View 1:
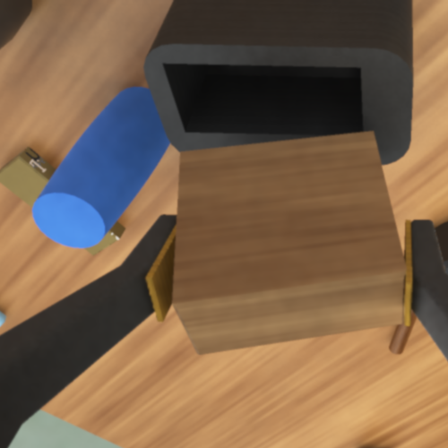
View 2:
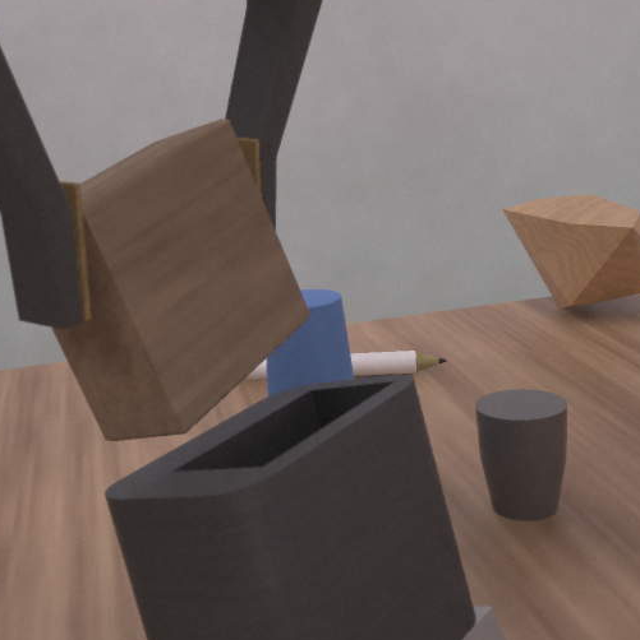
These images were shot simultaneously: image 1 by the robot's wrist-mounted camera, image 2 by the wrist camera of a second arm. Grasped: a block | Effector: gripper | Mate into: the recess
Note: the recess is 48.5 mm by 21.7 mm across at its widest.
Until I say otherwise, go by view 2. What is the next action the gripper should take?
Tilt the block's tail end 8° right and 8° farther from the camera, pivoting on its leading end. Move the block 11.9 mm right and 4.8 mm closer to the camera. Then slide it straight in.
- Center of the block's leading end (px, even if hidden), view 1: (284, 168)
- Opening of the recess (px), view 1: (268, 101)
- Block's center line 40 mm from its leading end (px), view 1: (296, 294)
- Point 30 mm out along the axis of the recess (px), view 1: (249, 183)
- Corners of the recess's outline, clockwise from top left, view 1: (162, 63), (360, 67), (363, 136), (185, 132)
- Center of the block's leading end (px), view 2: (214, 378)
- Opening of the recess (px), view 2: (289, 424)
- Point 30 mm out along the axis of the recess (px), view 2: (249, 278)
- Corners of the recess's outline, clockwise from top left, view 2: (171, 471), (311, 390), (395, 381), (262, 467)
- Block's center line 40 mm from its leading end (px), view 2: (133, 196)
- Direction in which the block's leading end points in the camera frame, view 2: [0.39, 0.89, 0.23]
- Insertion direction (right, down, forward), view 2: [0.26, 0.96, 0.09]
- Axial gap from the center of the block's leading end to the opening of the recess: 12.0 mm
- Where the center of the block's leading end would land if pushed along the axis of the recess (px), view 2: (230, 434)
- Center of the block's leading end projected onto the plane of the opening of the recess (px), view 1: (289, 138)
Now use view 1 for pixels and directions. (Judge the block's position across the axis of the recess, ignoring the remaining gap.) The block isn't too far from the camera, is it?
Yes, it is.
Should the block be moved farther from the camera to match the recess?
No
